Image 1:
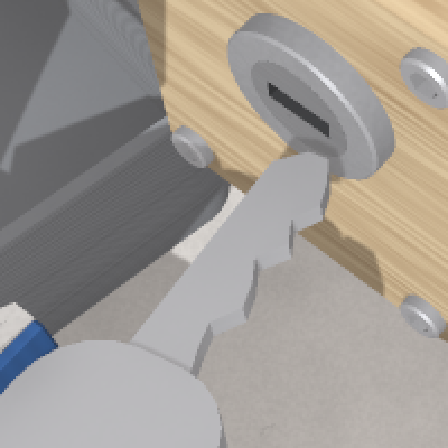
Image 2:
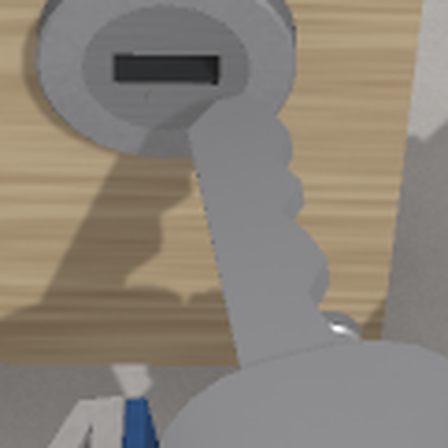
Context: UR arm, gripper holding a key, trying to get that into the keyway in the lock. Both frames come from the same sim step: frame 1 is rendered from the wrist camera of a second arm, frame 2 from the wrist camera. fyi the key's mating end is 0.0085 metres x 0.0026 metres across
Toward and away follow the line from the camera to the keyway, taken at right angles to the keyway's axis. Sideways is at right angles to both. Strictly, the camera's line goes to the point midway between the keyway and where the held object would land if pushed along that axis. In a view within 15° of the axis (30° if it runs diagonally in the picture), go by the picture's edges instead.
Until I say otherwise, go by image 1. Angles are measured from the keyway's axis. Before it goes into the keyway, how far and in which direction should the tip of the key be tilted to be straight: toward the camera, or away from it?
10° toward the camera
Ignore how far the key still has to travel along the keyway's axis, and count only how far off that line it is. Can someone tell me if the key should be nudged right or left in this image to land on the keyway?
It should be nudged left.
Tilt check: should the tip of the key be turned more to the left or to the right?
right
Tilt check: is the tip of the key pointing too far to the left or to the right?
left
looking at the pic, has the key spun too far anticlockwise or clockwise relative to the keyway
anticlockwise
